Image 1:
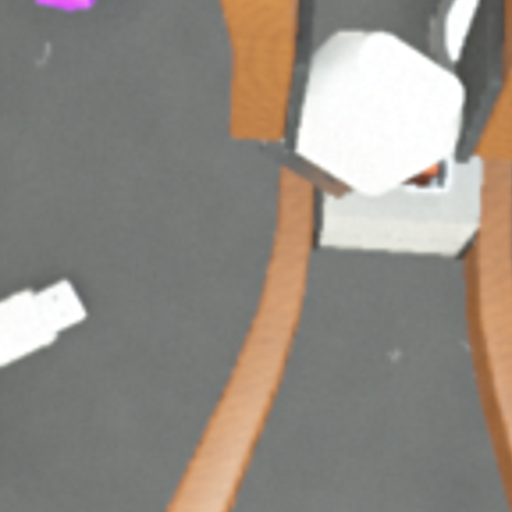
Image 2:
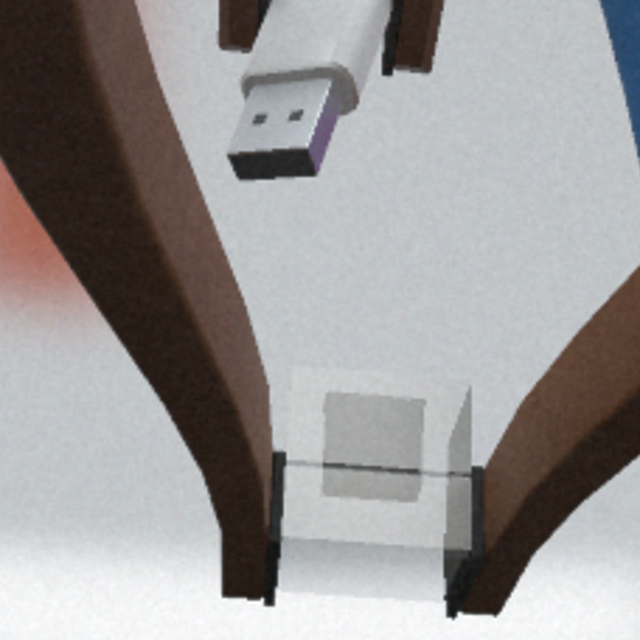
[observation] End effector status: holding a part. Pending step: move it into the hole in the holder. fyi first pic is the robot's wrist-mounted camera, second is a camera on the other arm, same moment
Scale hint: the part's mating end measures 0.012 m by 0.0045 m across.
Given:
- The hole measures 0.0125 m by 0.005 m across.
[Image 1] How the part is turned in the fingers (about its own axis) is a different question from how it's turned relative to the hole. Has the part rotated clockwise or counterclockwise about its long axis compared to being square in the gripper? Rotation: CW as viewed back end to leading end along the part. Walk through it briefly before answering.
Across its leading end, its midline runs from [265, 136] to [346, 186]
Square in the fingers, that would run from [260, 155] to [352, 167]
So it's rolled about 24° clockwise
Answer: Clockwise
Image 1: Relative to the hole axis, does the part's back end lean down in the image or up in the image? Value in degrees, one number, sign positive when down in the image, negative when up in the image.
2
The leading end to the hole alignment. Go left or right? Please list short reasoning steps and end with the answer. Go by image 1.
Leading end at [306, 161], hole at [405, 170]
Gap along the axis ≈ 29.7 mm
Pushed straight in, it lands at [299, 212]
Its miss has a component of 106.5 px left
Scale that way ≈ 6.74 px/mm
Offset = 106.5 / 6.74 = 15.8 mm
Answer: Right
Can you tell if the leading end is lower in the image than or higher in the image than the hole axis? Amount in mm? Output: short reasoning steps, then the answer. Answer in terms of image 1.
Leading end at [306, 161], hole at [405, 170]
Gap along the axis ≈ 29.7 mm
Pushed straight in, it lands at [299, 212]
Its miss has a component of 42.9 px down in the image
Scale that way ≈ 6.61 px/mm
Offset = 42.9 / 6.61 = 6.5 mm
Answer: 6.5 mm lower
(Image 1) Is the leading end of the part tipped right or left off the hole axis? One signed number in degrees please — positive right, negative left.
-14
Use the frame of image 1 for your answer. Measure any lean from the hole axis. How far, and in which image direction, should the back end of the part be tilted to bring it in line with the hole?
14° to the left
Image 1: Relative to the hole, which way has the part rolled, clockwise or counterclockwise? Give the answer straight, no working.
Clockwise
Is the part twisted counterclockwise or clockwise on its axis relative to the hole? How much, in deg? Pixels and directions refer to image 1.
25 degrees clockwise
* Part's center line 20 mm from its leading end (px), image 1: [356, 121]
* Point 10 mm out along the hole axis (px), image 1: [413, 152]
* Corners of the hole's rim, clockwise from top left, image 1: [364, 151], [448, 157], [446, 189], [362, 183]
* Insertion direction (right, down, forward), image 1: [-0.03, 0.11, 0.99]
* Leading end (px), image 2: [271, 166]
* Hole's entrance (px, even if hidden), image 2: [373, 407]
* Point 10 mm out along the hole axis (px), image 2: [375, 342]
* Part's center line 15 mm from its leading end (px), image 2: [303, 78]
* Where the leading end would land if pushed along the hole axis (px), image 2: [258, 363]
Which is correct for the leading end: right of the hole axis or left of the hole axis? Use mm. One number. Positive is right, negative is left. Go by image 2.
-14.9
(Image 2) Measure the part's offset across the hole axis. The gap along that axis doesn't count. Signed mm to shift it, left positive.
-14.9 mm
